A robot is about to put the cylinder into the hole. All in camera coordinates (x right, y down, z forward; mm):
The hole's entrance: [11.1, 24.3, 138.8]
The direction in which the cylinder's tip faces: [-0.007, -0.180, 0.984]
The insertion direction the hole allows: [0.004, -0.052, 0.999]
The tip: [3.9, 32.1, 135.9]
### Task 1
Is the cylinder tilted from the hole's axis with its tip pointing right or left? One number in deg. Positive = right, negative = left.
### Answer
-0.6
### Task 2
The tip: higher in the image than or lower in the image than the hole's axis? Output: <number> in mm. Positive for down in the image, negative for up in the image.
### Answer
+7.6
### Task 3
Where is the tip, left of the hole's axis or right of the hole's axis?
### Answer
Left
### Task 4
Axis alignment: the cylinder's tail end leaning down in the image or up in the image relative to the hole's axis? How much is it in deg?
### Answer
Down, 7.4°
